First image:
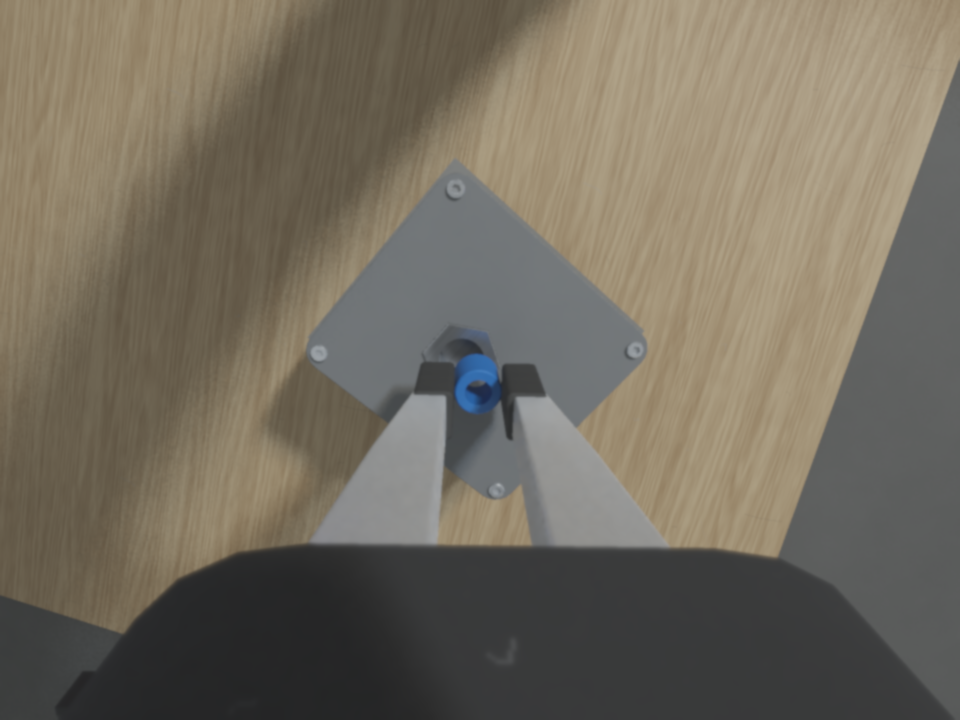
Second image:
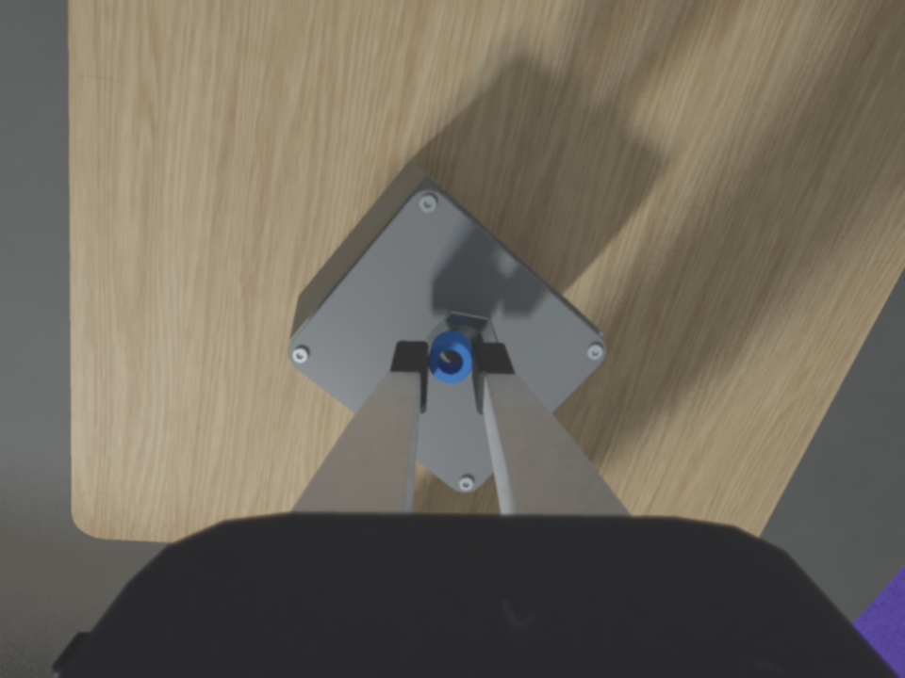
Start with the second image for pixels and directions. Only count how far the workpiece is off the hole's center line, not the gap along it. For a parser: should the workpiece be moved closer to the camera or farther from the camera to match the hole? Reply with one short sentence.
It should be moved farther from the camera.
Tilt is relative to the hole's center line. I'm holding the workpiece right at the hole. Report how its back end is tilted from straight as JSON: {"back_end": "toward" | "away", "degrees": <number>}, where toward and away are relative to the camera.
{"back_end": "toward", "degrees": 3}
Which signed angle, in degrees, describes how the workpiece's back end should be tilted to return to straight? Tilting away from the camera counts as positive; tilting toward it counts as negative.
+3°
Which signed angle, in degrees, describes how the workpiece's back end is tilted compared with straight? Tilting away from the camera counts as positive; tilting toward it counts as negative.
-3°
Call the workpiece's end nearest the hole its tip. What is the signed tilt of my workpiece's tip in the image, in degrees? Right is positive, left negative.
2°
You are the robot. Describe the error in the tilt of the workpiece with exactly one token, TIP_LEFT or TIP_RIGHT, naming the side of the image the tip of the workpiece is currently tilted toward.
TIP_RIGHT
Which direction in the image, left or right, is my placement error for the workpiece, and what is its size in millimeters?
Left, 4.4 mm
